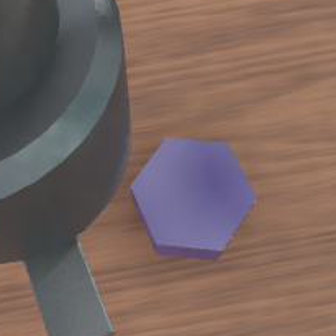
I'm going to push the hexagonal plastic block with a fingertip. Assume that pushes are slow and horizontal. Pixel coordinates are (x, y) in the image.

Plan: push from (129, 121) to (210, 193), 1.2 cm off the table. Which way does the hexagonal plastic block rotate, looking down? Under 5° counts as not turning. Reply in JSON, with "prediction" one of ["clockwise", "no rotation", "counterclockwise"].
{"prediction": "clockwise"}
